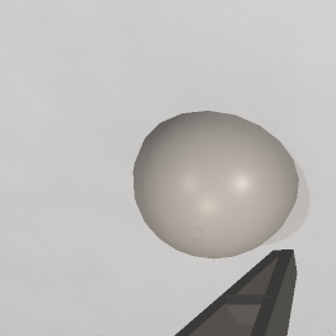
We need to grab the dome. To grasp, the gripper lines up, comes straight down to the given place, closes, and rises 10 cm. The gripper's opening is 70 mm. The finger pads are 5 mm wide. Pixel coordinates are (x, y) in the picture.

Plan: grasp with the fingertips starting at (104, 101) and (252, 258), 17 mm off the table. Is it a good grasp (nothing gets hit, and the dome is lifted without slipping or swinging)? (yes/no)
no
